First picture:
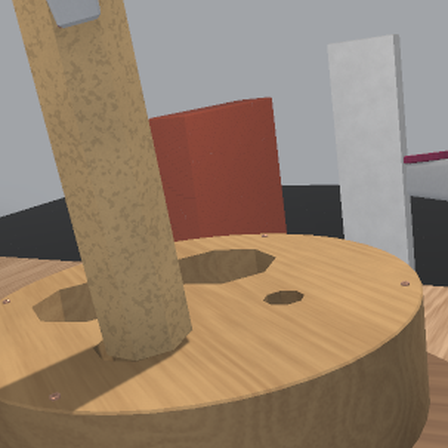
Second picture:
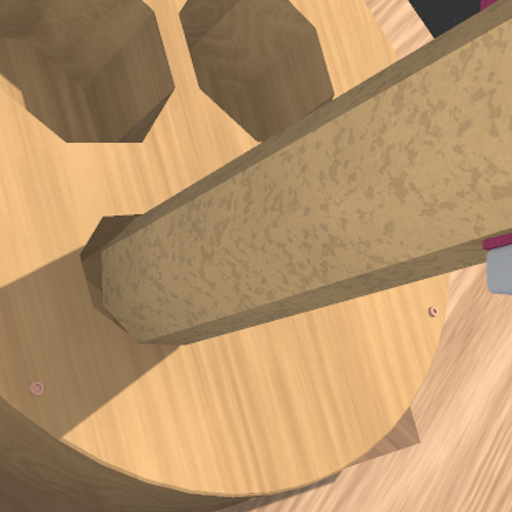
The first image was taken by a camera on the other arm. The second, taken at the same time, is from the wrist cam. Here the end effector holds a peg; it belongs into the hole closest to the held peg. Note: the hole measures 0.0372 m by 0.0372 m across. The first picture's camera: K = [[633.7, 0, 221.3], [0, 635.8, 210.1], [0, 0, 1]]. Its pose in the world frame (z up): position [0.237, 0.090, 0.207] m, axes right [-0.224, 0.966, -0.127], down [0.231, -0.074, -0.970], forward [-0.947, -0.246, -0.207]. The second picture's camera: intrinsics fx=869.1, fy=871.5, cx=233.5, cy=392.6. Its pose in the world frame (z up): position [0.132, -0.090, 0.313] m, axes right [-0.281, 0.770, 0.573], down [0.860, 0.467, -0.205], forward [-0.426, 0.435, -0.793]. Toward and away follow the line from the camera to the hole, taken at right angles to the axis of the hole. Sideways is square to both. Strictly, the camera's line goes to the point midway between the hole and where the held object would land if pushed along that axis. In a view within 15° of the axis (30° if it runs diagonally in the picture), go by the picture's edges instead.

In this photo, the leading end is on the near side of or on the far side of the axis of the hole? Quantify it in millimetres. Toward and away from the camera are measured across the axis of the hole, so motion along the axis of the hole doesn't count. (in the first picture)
3.1 mm to the near side
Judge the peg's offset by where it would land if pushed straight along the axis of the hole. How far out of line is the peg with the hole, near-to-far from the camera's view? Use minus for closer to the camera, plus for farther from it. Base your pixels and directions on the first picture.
-3.1 mm
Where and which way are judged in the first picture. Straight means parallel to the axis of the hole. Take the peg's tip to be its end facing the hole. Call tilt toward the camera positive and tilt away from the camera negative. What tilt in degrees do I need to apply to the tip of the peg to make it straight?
+7°
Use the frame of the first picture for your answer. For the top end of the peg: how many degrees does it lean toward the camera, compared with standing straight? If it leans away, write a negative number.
+7°
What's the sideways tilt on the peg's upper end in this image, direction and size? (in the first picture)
Left, 4°
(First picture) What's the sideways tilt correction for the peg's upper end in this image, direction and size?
Right, 4°
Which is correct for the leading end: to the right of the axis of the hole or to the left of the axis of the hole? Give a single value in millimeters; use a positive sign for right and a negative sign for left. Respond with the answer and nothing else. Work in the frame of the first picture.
3.9
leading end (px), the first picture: (147, 333)
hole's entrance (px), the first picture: (139, 341)
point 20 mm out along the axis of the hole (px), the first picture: (132, 297)
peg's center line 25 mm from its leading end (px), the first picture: (135, 281)
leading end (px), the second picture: (159, 282)
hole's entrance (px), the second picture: (141, 274)
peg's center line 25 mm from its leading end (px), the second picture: (201, 265)
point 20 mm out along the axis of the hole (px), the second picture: (176, 252)
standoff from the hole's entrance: 3.9 mm
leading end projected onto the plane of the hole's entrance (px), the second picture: (153, 286)
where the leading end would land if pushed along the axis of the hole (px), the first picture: (149, 342)
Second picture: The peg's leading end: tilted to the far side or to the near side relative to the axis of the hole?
far side
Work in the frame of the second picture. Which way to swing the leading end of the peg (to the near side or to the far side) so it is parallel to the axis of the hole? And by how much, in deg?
7° to the near side
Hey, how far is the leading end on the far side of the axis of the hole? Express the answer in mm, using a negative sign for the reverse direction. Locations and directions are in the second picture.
1.3
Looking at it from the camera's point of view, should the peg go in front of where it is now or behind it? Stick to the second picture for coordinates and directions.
front
